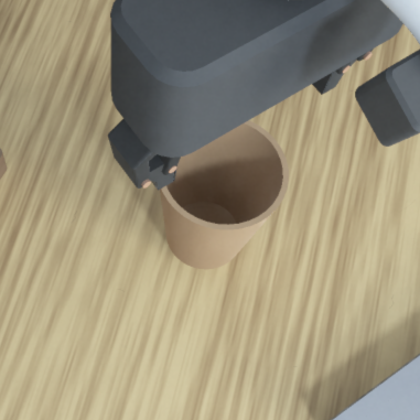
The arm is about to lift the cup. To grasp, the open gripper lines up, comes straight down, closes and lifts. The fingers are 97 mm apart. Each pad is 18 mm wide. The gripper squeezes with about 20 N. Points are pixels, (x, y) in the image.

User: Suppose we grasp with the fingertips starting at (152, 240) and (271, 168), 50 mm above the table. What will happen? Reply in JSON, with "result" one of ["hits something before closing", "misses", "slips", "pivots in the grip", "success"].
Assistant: {"result": "success"}
